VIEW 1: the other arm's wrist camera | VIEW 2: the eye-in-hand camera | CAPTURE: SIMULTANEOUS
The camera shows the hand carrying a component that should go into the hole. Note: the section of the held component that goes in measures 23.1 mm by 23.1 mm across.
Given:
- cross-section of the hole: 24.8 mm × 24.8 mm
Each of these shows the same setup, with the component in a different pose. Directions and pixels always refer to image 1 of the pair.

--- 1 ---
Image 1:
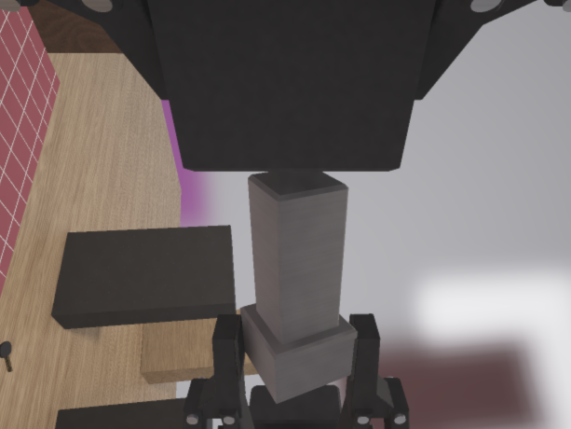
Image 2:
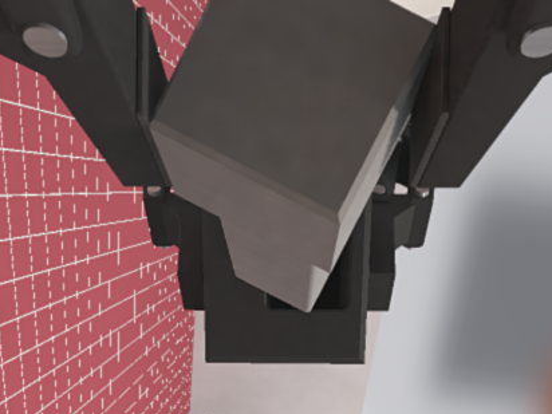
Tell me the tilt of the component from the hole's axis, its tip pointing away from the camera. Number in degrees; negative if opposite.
12.6
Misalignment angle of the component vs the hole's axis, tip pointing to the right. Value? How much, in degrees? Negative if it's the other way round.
-0.8
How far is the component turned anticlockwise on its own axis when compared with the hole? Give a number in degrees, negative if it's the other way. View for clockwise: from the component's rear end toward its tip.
-26.6
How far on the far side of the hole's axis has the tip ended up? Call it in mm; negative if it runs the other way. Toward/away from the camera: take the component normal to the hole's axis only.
-0.6
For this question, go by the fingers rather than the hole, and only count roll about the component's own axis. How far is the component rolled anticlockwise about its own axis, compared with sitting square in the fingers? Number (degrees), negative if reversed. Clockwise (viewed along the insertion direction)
-26.6
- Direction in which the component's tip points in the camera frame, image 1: [0.00, -0.83, -0.56]

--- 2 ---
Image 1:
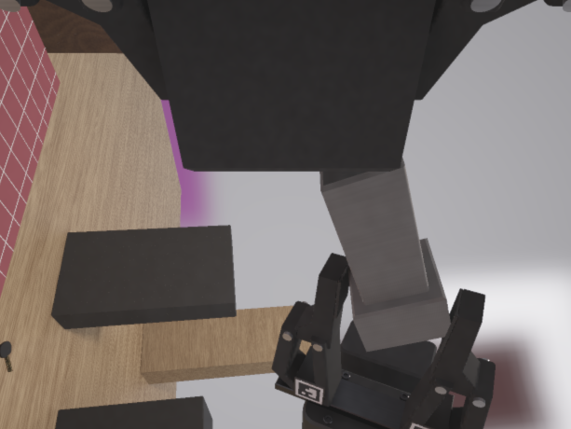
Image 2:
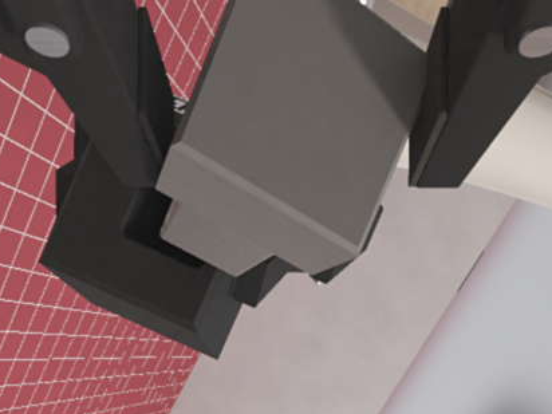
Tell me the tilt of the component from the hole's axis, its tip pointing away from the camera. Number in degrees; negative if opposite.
-3.1
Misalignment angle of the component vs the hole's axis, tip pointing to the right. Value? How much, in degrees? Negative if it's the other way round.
-20.8
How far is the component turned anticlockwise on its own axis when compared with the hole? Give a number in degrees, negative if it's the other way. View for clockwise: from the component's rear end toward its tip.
1.5
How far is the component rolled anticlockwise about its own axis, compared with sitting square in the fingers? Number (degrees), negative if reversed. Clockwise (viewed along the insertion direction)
-23.6
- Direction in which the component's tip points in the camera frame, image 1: [-0.36, -0.64, -0.68]
